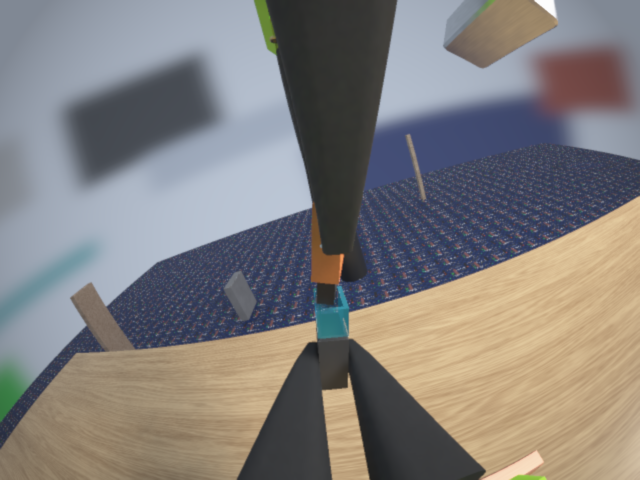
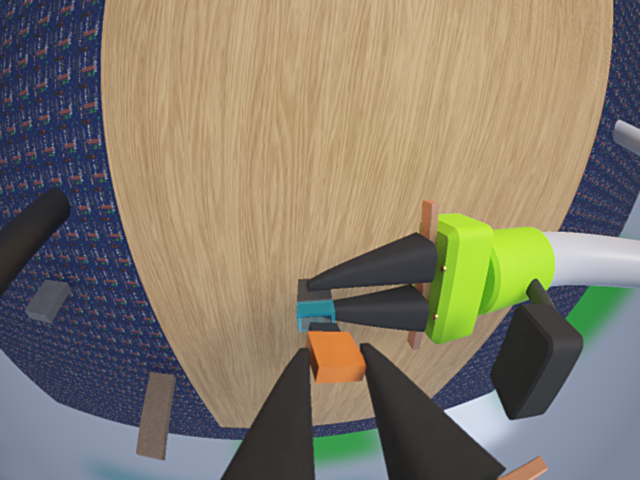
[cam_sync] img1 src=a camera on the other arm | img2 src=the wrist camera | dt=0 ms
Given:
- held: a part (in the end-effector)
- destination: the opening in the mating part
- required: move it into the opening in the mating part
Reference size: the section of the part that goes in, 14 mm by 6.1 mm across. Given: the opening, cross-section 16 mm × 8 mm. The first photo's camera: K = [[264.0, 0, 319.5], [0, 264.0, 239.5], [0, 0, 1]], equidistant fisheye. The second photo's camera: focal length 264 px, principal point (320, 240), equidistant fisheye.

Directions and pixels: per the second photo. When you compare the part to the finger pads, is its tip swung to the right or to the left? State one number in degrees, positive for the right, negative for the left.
-9
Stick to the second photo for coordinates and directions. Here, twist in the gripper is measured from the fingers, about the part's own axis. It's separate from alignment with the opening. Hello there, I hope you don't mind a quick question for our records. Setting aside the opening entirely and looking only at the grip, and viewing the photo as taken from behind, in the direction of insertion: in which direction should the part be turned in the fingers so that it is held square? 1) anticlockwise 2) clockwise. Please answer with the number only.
1
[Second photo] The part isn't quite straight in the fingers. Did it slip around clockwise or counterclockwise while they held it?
It slipped around clockwise, 12 degrees.
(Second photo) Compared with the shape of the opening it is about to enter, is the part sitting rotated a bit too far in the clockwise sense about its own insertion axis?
Yes
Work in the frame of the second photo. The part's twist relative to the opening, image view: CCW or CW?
CW
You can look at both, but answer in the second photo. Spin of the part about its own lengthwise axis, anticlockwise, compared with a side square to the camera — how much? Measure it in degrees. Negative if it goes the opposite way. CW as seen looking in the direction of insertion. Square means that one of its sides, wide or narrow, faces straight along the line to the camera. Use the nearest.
-28
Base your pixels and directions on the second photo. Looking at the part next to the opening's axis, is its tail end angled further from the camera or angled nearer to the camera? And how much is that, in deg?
3° nearer
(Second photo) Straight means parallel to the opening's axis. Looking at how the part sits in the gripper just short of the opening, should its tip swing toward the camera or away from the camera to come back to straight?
Its tip should swing 3° toward the camera.
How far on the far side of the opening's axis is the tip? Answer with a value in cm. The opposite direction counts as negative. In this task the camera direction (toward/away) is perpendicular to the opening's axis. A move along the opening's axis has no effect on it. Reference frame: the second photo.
0.1
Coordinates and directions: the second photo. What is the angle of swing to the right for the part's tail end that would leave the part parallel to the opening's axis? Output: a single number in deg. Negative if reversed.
-9
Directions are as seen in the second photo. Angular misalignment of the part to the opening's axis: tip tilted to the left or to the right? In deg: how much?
9° left
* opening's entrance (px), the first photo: (329, 297)
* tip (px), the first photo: (327, 293)
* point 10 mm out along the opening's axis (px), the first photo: (329, 273)
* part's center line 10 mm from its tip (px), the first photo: (328, 270)
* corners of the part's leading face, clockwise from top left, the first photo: (322, 283), (337, 284), (333, 305), (317, 303)
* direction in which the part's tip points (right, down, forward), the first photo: [-0.02, 0.92, 0.39]
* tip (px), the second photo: (322, 327)
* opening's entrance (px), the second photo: (316, 322)
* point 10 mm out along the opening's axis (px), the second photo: (317, 334)
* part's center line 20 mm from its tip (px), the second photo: (331, 350)
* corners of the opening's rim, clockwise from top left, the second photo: (300, 317), (331, 315), (331, 327), (301, 329)
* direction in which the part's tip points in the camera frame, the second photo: [-0.21, -0.24, 0.95]
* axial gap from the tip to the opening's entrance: 0.3 cm
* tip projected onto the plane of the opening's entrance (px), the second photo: (321, 323)
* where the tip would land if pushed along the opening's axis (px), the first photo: (327, 301)
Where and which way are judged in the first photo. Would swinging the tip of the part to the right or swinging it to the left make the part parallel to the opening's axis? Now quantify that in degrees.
4° right
